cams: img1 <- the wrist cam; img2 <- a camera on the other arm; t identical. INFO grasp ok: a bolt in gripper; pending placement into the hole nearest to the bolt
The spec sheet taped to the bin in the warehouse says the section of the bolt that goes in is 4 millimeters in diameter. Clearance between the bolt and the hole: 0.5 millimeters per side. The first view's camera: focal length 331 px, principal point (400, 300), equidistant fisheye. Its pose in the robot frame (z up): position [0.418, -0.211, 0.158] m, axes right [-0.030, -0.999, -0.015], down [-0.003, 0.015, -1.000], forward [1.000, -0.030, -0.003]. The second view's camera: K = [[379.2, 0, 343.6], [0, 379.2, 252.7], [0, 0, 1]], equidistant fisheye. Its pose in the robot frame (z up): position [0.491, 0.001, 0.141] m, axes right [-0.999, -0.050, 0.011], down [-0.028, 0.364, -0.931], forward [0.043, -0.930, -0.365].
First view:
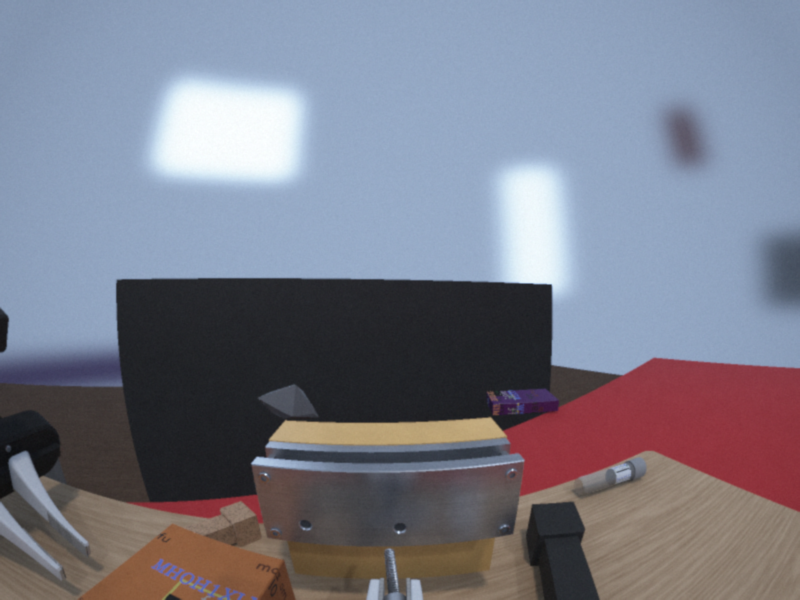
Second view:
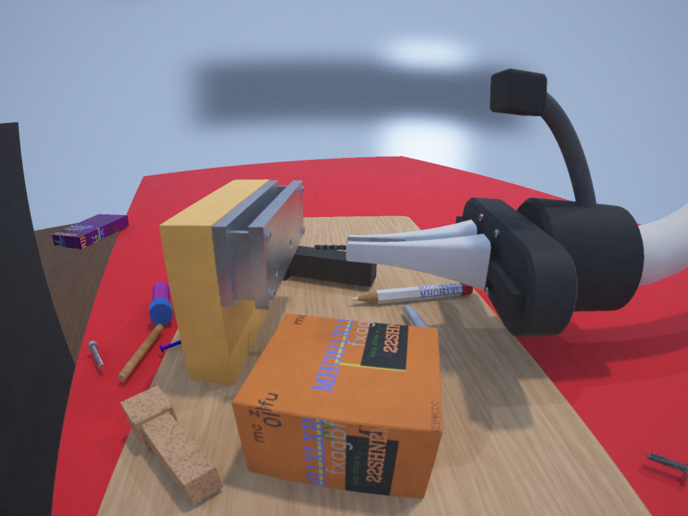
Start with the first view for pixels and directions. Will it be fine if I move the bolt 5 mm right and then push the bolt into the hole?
No. Swing the bolt's tail end 3.7 degrees left, pivoting on its tip. Then make that move, and guide it straight in.
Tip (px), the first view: (389, 551)
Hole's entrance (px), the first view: (400, 528)
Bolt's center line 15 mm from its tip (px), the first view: (392, 578)
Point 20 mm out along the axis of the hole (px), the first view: (401, 559)
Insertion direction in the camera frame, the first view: [-0.03, 0.00, 1.00]
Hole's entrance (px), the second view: (290, 243)
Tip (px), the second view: (314, 247)
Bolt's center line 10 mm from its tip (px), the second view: (331, 247)
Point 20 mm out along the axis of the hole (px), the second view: (323, 244)
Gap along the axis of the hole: 15 mm
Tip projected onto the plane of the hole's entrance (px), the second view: (289, 246)
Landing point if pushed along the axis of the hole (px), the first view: (389, 528)
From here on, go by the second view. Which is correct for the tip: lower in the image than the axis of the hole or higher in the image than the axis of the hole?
Lower
